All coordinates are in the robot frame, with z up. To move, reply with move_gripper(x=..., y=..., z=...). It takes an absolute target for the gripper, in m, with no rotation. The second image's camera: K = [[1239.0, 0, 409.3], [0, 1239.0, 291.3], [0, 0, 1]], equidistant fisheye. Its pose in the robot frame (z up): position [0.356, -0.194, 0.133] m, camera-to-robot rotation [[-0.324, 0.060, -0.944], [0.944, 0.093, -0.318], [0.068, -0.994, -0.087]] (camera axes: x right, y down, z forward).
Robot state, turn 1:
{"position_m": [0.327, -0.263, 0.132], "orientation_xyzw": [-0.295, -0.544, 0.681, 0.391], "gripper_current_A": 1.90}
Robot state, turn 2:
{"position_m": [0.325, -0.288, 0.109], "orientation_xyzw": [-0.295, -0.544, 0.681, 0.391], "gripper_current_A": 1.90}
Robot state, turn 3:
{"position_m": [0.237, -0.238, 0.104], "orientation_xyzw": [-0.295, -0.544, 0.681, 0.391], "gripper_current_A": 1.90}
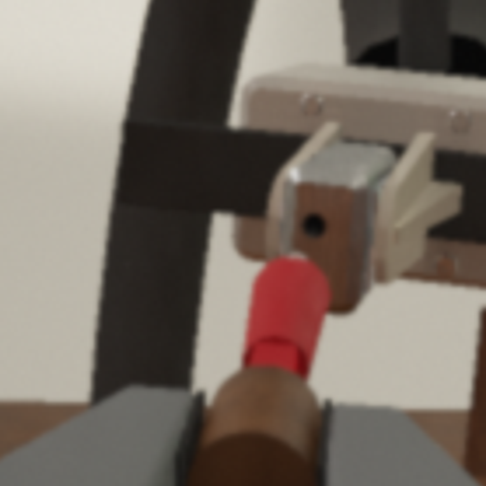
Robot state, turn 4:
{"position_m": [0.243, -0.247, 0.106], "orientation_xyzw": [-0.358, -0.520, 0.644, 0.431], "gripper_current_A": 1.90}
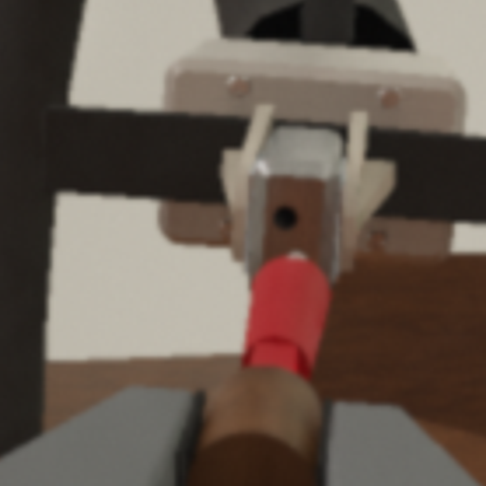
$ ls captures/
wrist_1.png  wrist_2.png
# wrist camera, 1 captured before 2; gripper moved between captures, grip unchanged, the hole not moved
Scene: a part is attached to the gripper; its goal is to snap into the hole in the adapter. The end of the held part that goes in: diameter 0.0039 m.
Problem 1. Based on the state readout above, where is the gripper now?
[0.243, -0.247, 0.106]

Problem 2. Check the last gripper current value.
1.90 A

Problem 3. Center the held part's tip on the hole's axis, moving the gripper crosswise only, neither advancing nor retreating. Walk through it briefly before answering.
Now at [0.243, -0.247, 0.106]
Move by [0.001, -0.003, 0.000]
x: 0.243 + 0.001 = 0.244
y: -0.247 - 0.003 = -0.250
z: 0.106 + 0.000 = 0.106
So: move_gripper(x=0.244, y=-0.250, z=0.106)

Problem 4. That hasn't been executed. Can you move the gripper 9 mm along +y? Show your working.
Now at [0.243, -0.247, 0.106]
Move by [0.000, 0.009, 0.000]
x: 0.243 + 0.000 = 0.243
y: -0.247 + 0.009 = -0.238
z: 0.106 + 0.000 = 0.106
So: move_gripper(x=0.243, y=-0.238, z=0.106)
